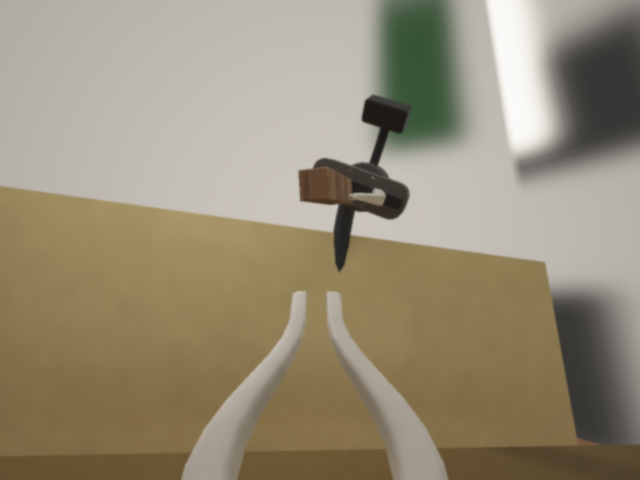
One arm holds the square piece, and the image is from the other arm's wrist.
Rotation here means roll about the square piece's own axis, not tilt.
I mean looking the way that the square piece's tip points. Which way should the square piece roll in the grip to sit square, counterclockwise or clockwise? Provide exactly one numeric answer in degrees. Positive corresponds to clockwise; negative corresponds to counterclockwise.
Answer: -24.3
